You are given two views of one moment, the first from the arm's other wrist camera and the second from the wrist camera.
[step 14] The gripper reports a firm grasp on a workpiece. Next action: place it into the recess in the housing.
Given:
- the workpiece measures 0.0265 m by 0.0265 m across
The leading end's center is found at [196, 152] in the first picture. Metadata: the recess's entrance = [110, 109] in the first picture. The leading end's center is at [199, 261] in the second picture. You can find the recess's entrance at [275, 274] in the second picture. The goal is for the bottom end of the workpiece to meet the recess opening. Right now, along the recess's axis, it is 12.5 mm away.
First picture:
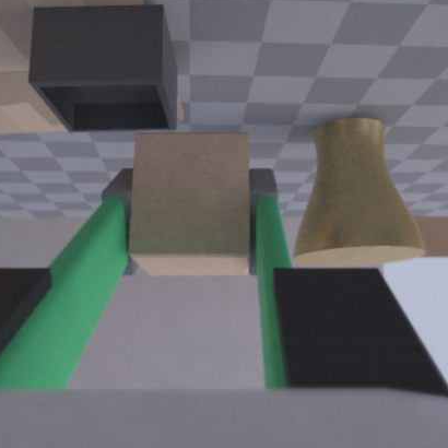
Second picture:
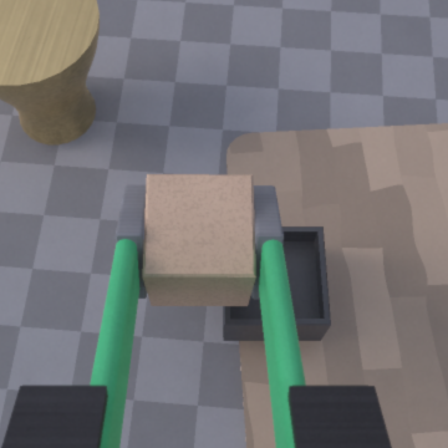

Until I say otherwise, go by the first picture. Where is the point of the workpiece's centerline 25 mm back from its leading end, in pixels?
[194, 248]
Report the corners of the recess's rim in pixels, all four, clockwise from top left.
[38, 86], [155, 84], [169, 128], [73, 130]
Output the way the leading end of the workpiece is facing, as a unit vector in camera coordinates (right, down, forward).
[0.00, -0.96, 0.28]
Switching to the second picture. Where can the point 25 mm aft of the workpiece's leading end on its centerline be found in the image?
[199, 230]
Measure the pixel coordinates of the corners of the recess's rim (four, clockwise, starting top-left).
[228, 231], [317, 231], [324, 318], [230, 319]
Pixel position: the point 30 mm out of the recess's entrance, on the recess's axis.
[285, 236]
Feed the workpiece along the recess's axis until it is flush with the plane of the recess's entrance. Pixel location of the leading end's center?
[200, 275]
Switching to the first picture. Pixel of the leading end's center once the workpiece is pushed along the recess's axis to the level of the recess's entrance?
[196, 107]
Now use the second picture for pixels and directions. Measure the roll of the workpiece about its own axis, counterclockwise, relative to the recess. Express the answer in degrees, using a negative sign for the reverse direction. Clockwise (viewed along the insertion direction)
0.0
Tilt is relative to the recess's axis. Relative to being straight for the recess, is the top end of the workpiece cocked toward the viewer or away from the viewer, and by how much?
Toward the viewer, 2.0°
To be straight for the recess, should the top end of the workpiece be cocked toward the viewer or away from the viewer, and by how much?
Away from the viewer, 2.0°
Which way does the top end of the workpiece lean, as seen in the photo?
Right
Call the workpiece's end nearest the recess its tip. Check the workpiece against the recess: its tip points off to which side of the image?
Left
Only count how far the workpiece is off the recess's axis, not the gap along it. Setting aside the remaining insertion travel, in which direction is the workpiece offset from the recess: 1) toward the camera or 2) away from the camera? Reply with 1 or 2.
1
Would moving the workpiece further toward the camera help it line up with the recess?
No
